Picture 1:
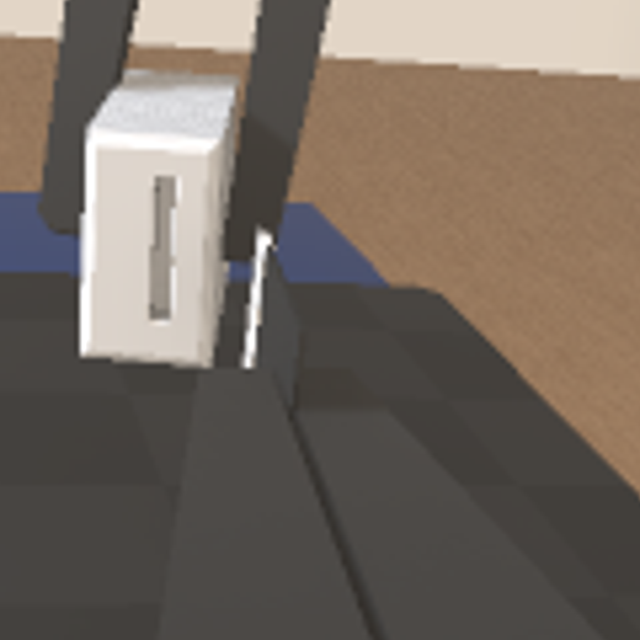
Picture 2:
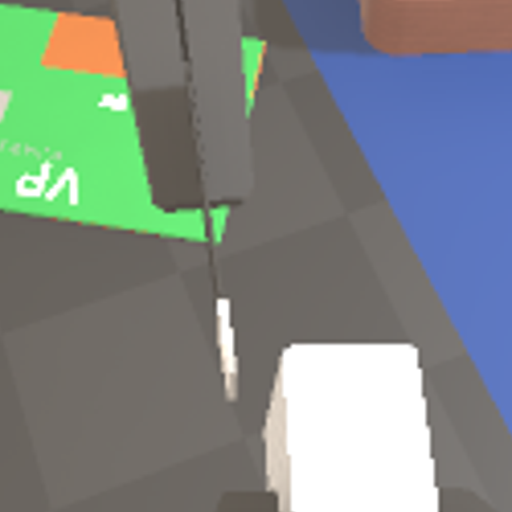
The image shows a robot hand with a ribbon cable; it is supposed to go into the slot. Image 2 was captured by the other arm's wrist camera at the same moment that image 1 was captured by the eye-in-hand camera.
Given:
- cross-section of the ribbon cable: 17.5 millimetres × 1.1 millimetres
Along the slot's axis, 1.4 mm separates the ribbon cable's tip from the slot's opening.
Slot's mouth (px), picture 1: [162, 250]
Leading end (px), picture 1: [254, 297]
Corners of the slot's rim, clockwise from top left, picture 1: [156, 177], [175, 178], [169, 322], [149, 321]
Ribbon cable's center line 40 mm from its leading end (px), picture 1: [285, 397]
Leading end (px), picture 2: [232, 386]
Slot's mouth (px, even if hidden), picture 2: [320, 381]
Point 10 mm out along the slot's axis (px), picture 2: [314, 314]
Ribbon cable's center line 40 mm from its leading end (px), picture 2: [194, 134]
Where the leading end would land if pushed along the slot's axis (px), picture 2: [232, 395]
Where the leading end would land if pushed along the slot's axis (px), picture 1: [255, 293]

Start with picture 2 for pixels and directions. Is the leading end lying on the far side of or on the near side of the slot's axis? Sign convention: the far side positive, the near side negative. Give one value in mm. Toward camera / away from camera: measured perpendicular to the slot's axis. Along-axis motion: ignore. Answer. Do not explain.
3

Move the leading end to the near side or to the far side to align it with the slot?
Near side

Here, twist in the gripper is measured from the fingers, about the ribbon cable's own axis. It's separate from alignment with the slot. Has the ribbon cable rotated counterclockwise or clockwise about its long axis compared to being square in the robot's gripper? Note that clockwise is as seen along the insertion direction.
Clockwise

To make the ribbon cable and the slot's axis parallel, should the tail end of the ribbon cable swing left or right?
Right

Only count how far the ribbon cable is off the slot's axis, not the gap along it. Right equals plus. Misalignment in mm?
-12 mm

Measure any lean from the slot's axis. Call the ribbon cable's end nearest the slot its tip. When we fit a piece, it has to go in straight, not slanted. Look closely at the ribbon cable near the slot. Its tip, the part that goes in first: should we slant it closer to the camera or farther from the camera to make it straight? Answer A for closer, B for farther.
A

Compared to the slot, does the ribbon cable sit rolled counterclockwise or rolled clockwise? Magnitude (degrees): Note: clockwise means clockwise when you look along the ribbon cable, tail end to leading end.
Clockwise, 3 degrees

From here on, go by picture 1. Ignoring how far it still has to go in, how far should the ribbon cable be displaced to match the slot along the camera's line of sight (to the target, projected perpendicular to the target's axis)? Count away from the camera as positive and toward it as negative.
-3 mm

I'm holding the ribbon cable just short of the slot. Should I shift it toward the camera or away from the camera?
I should shift it toward the camera.

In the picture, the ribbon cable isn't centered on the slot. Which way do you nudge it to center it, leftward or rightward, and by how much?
Leftward, 12 mm
